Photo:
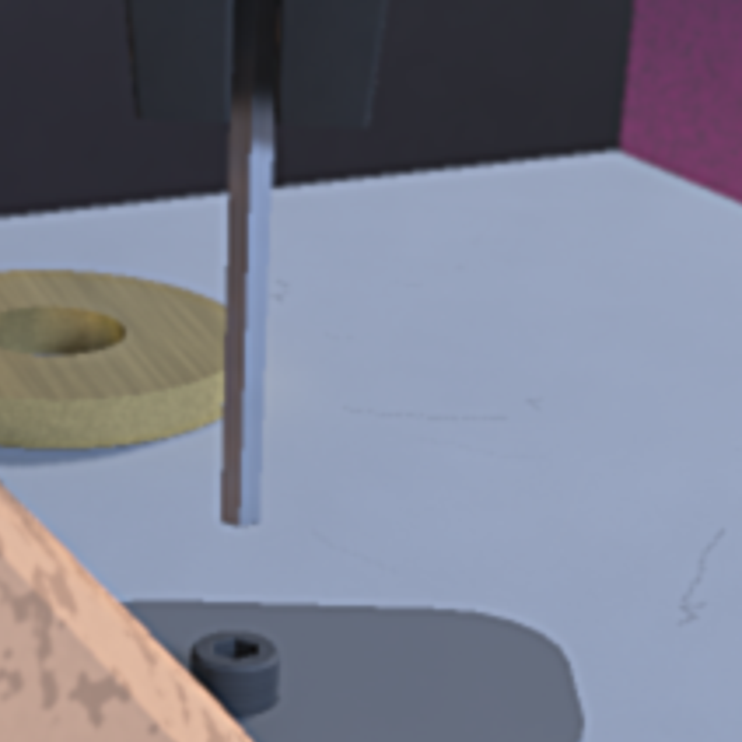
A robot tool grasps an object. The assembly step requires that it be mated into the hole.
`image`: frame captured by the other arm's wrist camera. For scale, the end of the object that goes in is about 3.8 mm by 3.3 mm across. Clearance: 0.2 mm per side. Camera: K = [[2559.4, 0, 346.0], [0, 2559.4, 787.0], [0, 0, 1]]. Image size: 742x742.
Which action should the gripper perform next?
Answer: It's lined up and straight, so guide it straight in.
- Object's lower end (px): (239, 519)
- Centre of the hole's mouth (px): (235, 648)
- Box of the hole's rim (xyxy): [213, 638, 257, 658]
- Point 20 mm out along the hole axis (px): (242, 429)
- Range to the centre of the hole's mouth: 22.2 cm
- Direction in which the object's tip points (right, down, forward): [-0.05, 0.88, 0.48]
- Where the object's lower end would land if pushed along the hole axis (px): (235, 648)
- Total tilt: 0 deg
